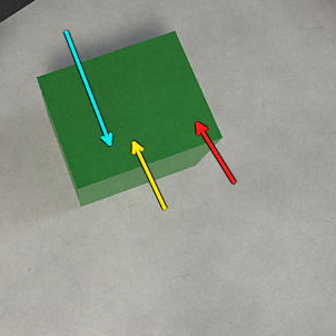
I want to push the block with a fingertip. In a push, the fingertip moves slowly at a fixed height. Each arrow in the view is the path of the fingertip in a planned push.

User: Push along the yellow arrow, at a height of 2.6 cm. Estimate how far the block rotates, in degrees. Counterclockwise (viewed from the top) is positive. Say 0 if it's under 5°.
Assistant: 0
